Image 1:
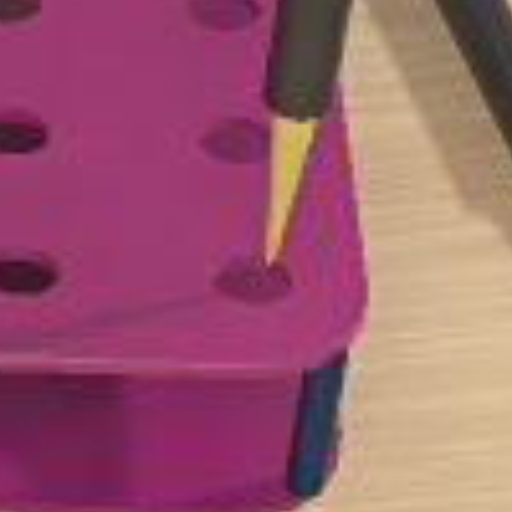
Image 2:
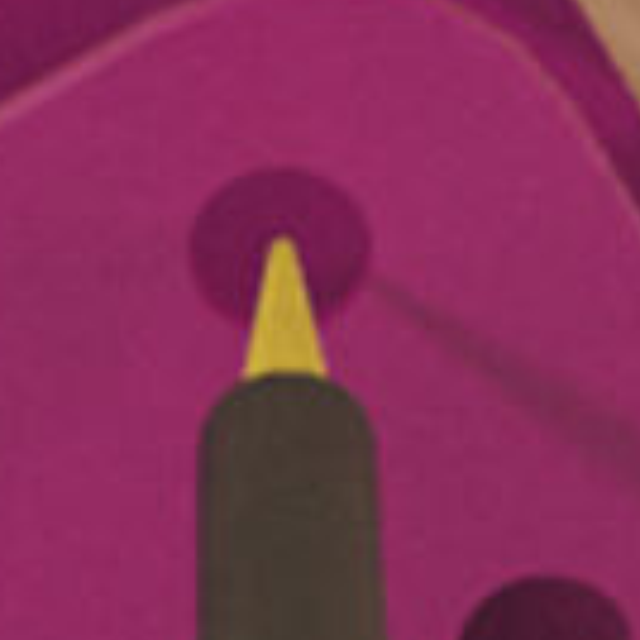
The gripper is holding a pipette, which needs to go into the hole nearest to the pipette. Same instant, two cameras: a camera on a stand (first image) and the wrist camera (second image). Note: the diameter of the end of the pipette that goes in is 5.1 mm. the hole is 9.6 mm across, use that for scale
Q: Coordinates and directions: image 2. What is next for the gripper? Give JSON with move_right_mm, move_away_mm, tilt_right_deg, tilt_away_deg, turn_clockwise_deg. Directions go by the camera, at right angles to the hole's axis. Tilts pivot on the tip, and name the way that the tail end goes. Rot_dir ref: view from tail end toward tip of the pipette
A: {"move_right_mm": -0.1, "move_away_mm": 1.8, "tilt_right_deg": 0, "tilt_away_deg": 0, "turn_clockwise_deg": 0}
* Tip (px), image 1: x=269, y=260
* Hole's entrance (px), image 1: x=252, y=279
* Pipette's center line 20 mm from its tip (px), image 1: x=294, y=118
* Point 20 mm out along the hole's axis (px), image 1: x=275, y=139
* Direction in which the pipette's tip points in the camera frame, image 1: [-0.03, 0.65, 0.76]
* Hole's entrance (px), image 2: x=280, y=252
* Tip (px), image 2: x=282, y=249
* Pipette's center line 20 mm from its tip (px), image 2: x=286, y=424
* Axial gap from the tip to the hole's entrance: 4 mm
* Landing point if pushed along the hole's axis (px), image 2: x=281, y=220
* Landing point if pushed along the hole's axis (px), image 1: x=265, y=285
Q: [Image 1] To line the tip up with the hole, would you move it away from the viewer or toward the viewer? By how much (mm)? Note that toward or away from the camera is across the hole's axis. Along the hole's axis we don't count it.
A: 1 mm away
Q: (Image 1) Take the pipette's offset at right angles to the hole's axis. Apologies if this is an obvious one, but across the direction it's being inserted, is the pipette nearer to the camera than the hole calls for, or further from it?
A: nearer
